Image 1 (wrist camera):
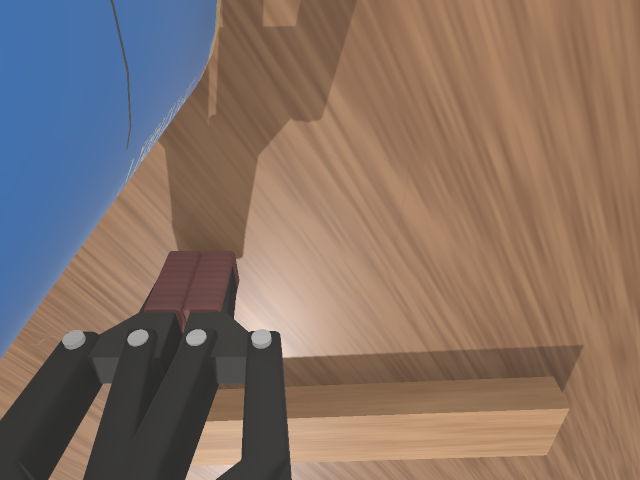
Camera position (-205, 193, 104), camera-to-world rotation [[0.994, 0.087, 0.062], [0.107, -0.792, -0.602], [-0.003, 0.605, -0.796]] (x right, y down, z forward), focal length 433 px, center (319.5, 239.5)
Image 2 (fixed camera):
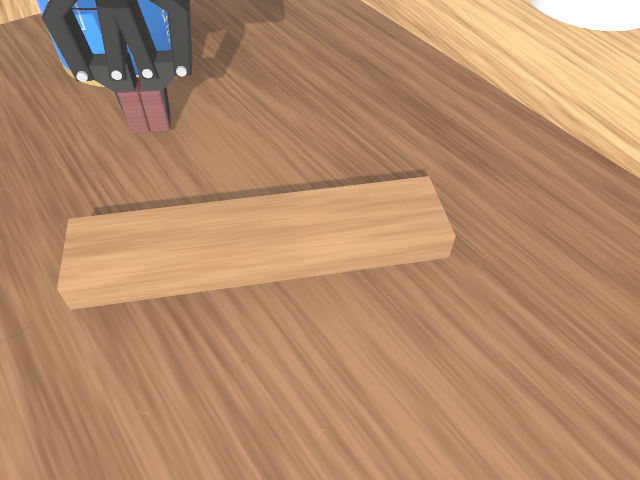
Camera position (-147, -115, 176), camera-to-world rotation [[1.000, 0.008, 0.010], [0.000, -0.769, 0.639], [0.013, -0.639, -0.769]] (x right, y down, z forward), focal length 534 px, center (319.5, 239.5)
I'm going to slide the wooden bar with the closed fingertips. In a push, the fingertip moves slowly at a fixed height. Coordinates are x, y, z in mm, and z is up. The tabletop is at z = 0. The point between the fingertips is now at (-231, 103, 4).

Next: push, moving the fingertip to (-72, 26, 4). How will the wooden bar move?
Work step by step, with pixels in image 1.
The push goes from (205, 266) to (582, 430).
In image 1, it goes mostly right.
The center of mass is at (363, 423). Projected to the push's height, it's at (362, 417).
The push's line passes above the center of mass.
Pushing right, above the center of mass, turns it clockwise.
Answer: It slides, and turns clockwise by about 20° (seen from above).
